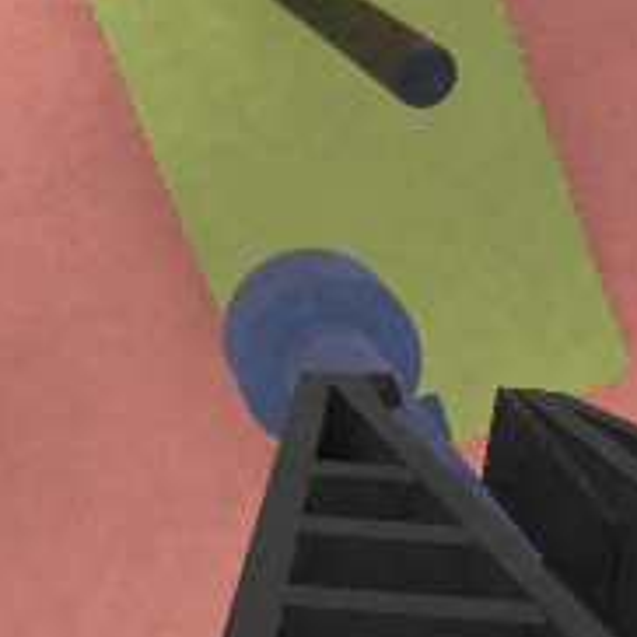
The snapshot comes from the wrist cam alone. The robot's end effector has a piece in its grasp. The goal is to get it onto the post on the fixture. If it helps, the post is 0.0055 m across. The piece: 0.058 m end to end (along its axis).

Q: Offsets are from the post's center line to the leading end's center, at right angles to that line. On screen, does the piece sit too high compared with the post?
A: No
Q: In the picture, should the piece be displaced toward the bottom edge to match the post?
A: No
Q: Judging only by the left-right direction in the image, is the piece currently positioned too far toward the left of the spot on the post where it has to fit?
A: Yes
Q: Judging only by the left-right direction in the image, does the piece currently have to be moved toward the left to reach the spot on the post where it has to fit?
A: No
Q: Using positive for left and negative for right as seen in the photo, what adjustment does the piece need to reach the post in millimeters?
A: -8.7 mm
